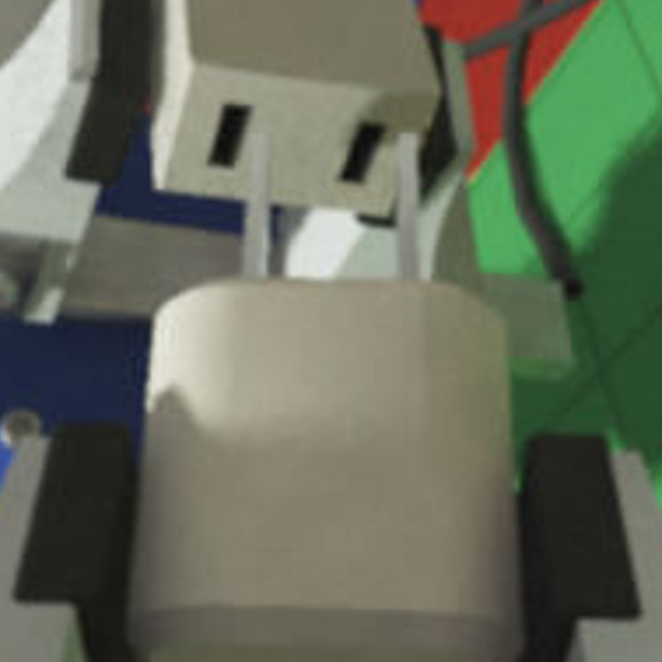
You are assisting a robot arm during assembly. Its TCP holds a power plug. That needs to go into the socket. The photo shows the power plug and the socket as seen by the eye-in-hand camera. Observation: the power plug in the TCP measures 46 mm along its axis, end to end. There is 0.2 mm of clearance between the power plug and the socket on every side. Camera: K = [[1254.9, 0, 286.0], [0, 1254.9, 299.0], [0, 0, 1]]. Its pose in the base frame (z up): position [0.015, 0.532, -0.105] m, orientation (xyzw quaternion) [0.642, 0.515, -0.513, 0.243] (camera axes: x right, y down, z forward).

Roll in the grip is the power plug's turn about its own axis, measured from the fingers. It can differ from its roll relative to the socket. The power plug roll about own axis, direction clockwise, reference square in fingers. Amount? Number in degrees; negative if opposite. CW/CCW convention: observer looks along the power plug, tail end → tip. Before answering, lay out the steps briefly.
Across its tip, its midline runs from (253, 150) to (414, 152)
Square in the fingers, that would run from (253, 150) to (414, 152)
So it's rolled about 0°
Answer: 0
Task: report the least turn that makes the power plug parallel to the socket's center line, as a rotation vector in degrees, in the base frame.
[-1, 3, 14]
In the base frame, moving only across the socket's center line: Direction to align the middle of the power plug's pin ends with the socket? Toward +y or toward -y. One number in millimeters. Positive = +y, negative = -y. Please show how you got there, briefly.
Move to the right ≈ -3.2 mm, along [-0.21, 0.51, -0.84]
Move away from the viewer ≈ 2.3 mm, along [0.28, -0.79, -0.55]
y: -3.2 × 0.51 + 2.3 × -0.79 = -3.4 mm
Answer: -3.4
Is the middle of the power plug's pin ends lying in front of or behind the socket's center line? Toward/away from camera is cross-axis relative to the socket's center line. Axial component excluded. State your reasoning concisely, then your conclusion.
Tip at (333, 151), socket at (296, 145)
Gap along the axis ≈ 4.4 mm
Pushed straight in, it lands at (327, 119)
Its miss has a component of 19.4 px toward the viewer
Scale that way ≈ 8.35 px/mm
Offset = 19.4 / 8.35 = 2.3 mm
Answer: In front
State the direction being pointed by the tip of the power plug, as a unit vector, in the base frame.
[-0.99, -0.12, -0.03]
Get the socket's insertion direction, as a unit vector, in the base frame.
[-0.94, -0.35, 0.02]
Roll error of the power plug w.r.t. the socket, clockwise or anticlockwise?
Anticlockwise
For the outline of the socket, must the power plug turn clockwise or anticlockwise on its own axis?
Clockwise
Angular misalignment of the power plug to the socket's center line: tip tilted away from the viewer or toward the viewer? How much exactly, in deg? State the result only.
Toward, 10 deg
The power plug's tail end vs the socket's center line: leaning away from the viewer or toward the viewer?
Away
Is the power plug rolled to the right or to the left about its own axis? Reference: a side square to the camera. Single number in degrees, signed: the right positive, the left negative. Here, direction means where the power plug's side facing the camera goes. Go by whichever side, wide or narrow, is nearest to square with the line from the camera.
0
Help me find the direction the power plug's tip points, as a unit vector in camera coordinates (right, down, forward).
[0.04, -0.86, 0.51]
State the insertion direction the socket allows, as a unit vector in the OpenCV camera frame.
[-0.11, -0.74, 0.67]
